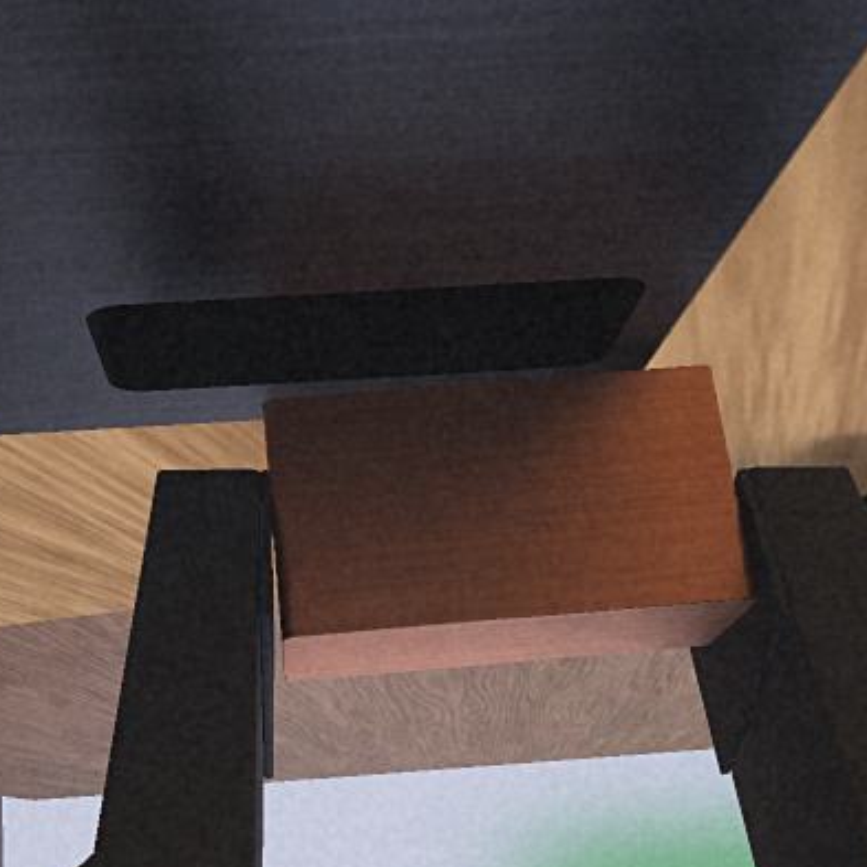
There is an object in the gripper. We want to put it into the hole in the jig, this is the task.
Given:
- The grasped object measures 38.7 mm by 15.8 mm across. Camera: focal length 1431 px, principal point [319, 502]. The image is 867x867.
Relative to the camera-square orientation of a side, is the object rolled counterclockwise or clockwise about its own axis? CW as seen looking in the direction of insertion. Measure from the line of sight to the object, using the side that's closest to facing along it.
Clockwise
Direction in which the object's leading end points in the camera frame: [-0.09, -0.94, 0.34]

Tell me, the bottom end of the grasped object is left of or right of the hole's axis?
Right

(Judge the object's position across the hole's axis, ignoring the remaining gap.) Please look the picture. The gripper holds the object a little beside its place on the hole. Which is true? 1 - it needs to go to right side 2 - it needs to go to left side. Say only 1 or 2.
2
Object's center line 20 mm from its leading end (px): [508, 633]
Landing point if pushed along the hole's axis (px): [476, 392]
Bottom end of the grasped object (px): [479, 418]

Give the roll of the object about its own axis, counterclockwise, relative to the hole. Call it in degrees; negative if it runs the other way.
0

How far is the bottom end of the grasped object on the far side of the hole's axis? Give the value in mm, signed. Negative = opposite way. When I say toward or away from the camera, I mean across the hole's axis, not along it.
16.4

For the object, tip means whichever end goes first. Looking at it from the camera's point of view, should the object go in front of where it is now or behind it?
front
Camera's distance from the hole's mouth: 11.5 cm
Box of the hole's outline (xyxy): [80, 275, 655, 393]

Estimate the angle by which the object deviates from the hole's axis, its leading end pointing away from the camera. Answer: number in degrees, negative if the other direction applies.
5

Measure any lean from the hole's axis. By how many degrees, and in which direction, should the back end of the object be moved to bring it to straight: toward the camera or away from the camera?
5°, away from the camera
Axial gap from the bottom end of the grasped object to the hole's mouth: 2.4 mm
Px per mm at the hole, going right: 12.5
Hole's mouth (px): [363, 338]
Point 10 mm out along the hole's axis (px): [372, 458]
